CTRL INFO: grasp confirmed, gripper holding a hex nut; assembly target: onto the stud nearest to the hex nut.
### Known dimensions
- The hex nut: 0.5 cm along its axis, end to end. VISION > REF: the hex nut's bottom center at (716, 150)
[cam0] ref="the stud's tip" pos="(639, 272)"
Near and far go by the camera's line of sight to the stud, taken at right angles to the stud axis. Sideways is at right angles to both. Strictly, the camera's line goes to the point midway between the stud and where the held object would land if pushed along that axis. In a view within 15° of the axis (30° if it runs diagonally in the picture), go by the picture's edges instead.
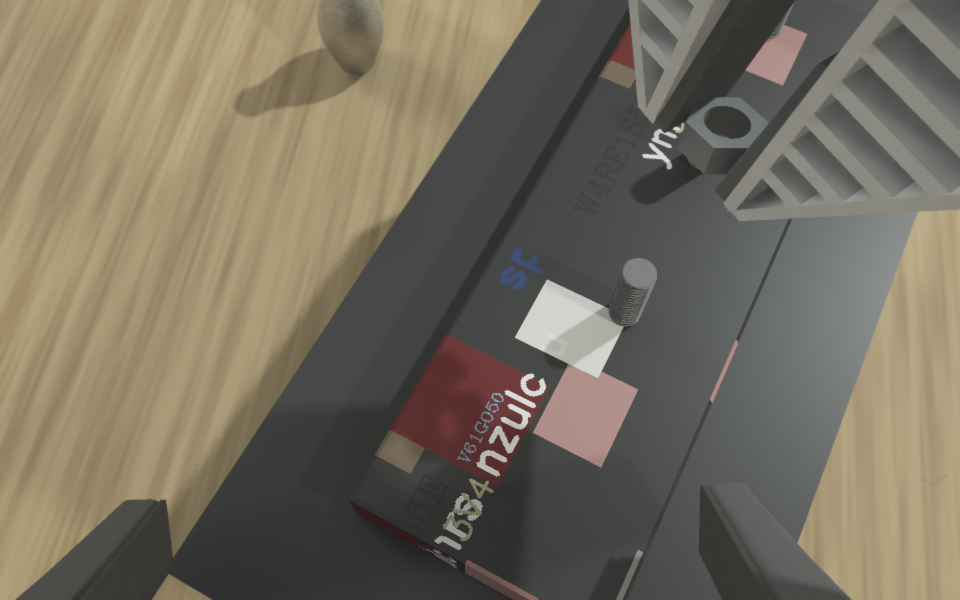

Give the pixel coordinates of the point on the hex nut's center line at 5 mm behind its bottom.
(727, 122)
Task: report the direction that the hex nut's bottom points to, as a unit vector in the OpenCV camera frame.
[-0.05, 0.58, 0.81]
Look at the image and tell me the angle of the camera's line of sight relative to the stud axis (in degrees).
29
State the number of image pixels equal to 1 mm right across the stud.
6.1
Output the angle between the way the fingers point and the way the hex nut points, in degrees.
14
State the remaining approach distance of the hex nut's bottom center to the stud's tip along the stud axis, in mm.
30 mm
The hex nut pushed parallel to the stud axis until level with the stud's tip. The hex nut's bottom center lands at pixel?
(670, 253)
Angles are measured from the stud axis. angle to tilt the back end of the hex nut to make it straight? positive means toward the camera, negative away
+11°
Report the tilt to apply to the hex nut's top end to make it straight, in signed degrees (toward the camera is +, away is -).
+11°
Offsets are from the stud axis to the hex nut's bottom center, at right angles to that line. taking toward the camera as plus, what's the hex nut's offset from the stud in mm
-6 mm
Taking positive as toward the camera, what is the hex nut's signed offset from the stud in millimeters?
-6 mm
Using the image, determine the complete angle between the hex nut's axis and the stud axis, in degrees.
11
